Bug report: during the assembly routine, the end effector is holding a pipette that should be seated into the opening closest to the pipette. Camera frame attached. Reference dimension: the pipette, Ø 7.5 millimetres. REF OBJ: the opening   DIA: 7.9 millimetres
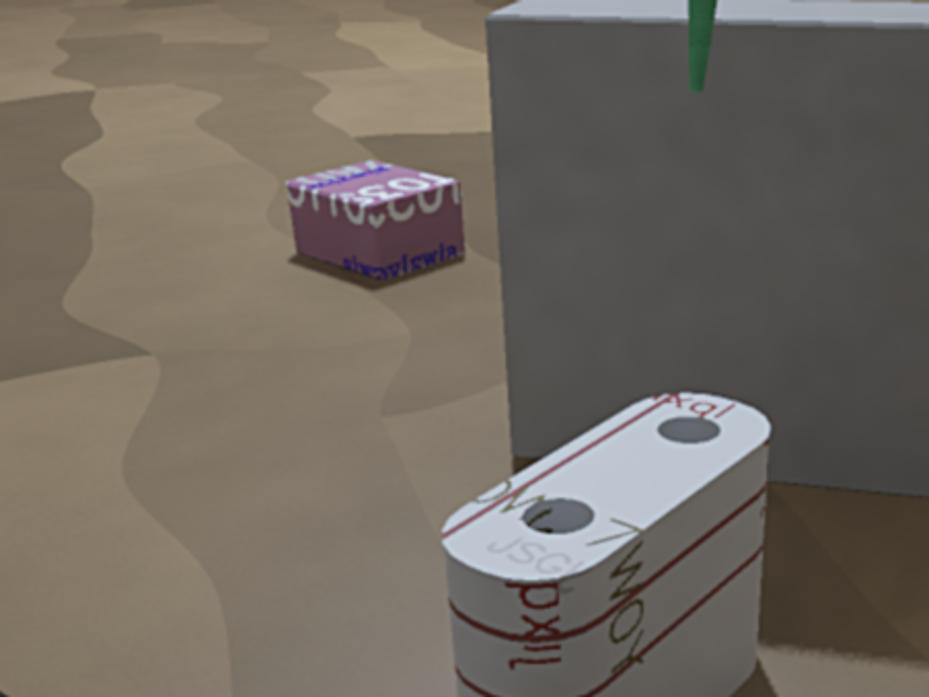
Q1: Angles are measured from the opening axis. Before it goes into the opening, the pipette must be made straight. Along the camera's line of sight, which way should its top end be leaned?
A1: Away from the camera

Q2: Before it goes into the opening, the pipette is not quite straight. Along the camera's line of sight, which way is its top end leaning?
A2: Toward the camera
